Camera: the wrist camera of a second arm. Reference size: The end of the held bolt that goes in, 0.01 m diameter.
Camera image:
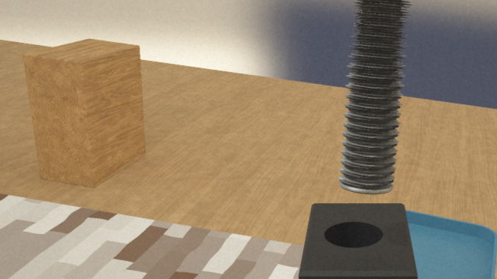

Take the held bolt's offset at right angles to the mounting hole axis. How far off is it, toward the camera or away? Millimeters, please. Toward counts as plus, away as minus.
+3.4 mm
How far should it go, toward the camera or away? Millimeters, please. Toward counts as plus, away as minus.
-3.4 mm
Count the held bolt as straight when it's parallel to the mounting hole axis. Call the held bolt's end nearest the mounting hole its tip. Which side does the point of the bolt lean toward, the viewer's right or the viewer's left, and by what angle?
The viewer's left, 4.7°
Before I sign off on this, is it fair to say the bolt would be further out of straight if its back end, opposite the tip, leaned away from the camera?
Yes
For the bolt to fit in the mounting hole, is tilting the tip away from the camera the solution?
Yes
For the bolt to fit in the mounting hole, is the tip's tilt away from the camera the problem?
No
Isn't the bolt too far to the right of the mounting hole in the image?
Yes
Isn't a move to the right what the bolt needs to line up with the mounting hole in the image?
No
